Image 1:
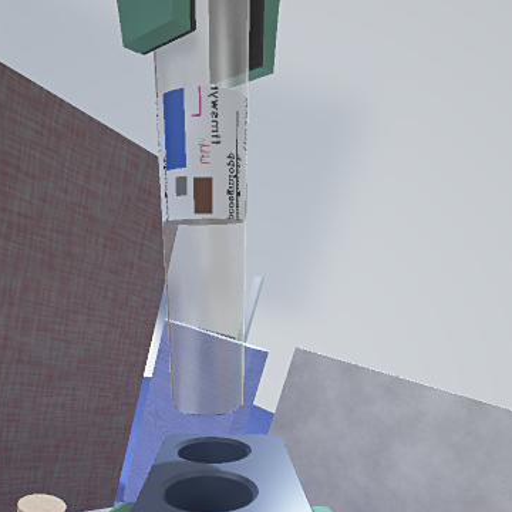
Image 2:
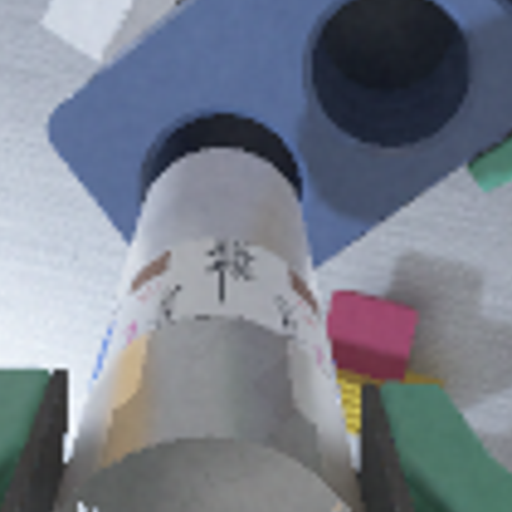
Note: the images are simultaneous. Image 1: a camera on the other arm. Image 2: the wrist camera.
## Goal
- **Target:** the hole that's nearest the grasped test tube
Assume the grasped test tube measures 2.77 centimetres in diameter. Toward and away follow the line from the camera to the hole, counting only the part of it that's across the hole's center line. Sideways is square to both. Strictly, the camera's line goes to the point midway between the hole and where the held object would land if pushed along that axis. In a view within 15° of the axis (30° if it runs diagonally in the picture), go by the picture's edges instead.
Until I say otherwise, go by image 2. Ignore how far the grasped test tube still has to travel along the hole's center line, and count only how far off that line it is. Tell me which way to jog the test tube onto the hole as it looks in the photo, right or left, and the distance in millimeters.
Left, 1.9 millimeters

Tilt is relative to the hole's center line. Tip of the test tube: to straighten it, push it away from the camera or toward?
Toward

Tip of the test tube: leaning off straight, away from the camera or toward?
Away

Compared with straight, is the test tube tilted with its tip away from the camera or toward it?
It's tilted with its tip away from the camera.

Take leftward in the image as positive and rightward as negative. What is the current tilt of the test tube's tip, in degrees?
4.0°
